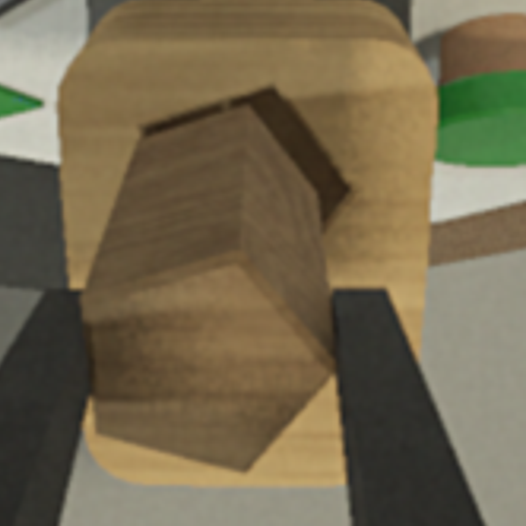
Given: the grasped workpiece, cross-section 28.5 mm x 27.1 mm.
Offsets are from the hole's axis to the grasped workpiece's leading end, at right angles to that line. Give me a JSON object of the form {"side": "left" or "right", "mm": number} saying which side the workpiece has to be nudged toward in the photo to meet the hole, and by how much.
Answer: {"side": "right", "mm": 3.0}
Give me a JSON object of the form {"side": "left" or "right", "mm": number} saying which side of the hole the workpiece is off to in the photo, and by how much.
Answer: {"side": "left", "mm": 3.0}
